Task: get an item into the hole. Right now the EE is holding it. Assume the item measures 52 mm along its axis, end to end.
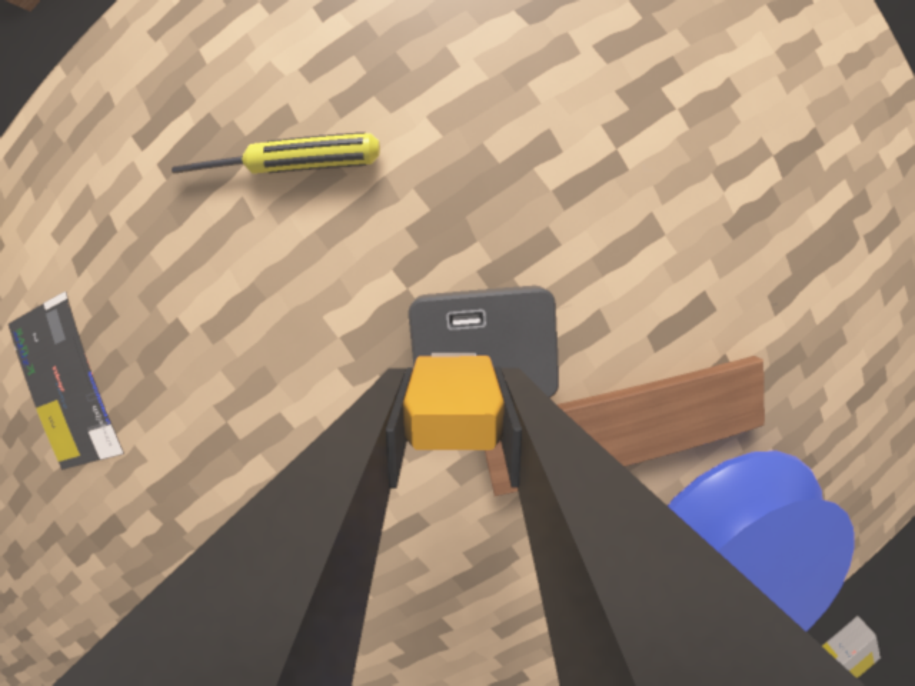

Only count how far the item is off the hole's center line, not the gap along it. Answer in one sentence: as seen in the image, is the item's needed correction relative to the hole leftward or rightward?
Its needed correction is rightward.

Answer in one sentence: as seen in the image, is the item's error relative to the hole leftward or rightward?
Its error is leftward.

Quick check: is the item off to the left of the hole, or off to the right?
It's off to the left.

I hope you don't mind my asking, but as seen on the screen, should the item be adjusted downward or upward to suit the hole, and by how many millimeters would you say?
Upward, 3.2 mm

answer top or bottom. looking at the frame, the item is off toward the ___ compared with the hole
bottom

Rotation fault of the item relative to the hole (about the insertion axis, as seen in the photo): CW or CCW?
CW
